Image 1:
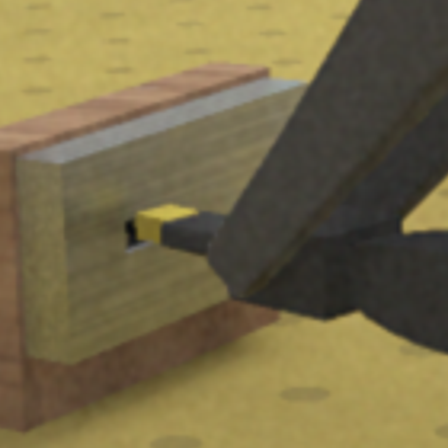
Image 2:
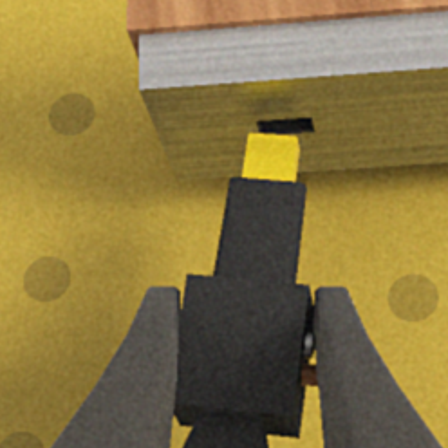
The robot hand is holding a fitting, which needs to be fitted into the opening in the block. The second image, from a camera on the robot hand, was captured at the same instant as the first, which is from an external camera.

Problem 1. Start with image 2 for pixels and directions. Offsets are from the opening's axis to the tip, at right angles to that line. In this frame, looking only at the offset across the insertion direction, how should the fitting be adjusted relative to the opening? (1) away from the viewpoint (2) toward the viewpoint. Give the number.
1
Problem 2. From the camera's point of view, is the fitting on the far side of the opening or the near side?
The near side
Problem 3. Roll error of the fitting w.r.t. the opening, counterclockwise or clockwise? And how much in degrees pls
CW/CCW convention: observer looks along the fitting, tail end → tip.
clockwise, 1 deg
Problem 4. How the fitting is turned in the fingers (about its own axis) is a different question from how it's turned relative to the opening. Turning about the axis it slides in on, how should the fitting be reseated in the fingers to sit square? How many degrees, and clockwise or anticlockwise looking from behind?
7 degrees clockwise
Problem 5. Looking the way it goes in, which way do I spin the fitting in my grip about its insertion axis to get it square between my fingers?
Clockwise
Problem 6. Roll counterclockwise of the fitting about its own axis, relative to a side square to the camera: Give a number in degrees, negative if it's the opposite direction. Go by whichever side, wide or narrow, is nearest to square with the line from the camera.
9
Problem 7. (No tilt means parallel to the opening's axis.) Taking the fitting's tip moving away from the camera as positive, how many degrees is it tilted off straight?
-2°
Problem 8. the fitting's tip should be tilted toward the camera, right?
no
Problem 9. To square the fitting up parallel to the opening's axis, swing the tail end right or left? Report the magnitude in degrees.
right, 8 deg
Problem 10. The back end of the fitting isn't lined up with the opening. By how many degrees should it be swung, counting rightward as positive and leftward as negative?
+8°
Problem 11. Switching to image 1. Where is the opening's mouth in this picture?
[141, 231]
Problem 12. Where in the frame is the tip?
[152, 221]
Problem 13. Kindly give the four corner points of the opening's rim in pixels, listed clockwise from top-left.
[126, 223], [155, 212], [156, 239], [128, 250]
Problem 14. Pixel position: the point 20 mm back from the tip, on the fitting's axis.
[298, 253]
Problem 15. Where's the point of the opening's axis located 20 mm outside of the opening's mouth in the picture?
[304, 254]
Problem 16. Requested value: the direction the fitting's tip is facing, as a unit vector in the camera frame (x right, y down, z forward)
[-0.65, -0.08, 0.75]
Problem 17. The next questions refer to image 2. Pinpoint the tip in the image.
[274, 140]
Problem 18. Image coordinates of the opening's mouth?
[285, 126]
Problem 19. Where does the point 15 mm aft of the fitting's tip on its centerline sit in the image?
[253, 284]
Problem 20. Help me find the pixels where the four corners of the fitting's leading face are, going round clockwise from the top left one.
[248, 132], [297, 136], [299, 147], [251, 144]
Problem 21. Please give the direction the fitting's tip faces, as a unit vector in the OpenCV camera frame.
[0.14, -0.94, 0.30]
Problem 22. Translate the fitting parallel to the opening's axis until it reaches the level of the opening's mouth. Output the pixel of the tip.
[274, 120]
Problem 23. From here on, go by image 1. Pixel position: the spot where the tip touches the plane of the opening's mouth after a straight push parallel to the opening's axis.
[135, 219]
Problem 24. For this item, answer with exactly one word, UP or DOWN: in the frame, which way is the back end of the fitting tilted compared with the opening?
DOWN
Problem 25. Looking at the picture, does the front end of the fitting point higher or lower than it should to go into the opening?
higher
